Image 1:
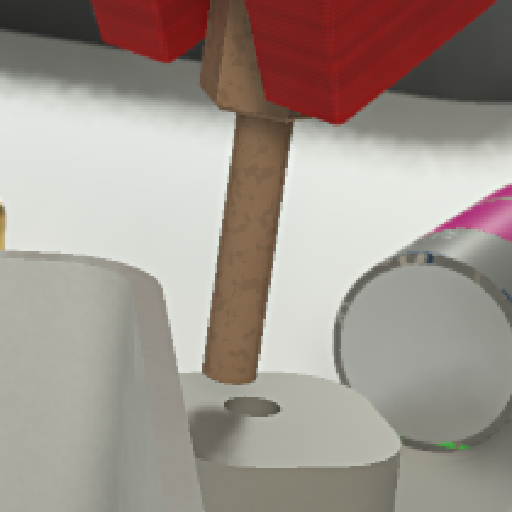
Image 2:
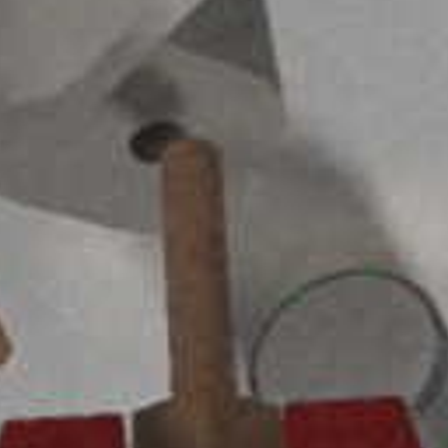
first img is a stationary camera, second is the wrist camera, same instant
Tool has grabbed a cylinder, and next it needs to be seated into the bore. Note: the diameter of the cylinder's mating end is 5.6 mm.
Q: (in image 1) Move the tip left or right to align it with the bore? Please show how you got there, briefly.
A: Tip at [229, 373], bore at [252, 406]
Gap along the axis ≈ 3.0 mm
Pushed straight in, it lands at [226, 401]
Its miss has a component of 26.1 px left
Scale that way ≈ 9.93 px/mm
Offset = 26.1 / 9.93 = 2.6 mm
Answer: Right

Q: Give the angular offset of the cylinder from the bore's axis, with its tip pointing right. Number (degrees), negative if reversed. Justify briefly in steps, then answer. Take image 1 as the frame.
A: Tip at [229, 373]
20 mm back along its center line: [255, 185]
If it were straight, that would be at [245, 181]
The difference has a component of 10.3 px right
At about 10.25 px/mm, that's 10.3 / 10.25 = 1.0 mm
Its back end leans asin(1.0 / 20) = 3° that way, so its tip points left
Answer: -3

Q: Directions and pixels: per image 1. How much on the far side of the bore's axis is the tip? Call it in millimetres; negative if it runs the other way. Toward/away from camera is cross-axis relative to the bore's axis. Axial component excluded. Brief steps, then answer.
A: Image 1: tip at [229, 373], bore at [252, 406]
Image 2: tip at [190, 158], bore at [160, 143]
Let g be the gap along the axis, d the offset away from image 1's camera, and s the offset to the right in image 1
s ≈ -2.6 mm
In image 1 it looks 3.1 mm out along the axis: 0.94 g + 0.34 d = 3.1
In image 2 it looks 2.5 mm across the axis (right is positive): 0.64 d - 0.77 s = 2.5
Solving: g = 3.0 mm, d = 0.8 mm
Answer: 0.8

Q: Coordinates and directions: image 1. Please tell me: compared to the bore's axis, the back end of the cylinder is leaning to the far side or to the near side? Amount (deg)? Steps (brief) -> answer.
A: If it were straight, the cylinder would be seen about 71° from end-on
It's seen about 68° from end-on
Its back end leans 71 - 68 = 3° to the near side, so its tip points to the far side
Answer: Near side, 3°
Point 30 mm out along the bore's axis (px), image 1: [278, 115]
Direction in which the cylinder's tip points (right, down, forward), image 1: [-0.11, 0.93, 0.35]
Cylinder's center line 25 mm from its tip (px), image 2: [204, 393]
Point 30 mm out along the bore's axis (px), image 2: [199, 423]
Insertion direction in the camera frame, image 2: [-0.14, -0.88, 0.45]
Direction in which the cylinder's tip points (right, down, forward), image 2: [-0.07, -0.88, 0.46]
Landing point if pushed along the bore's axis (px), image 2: [187, 132]

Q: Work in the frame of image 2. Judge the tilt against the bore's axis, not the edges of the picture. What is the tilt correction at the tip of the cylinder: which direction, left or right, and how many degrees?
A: Left, 4°

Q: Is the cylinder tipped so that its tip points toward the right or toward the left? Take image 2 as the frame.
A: Its tip points toward the right.
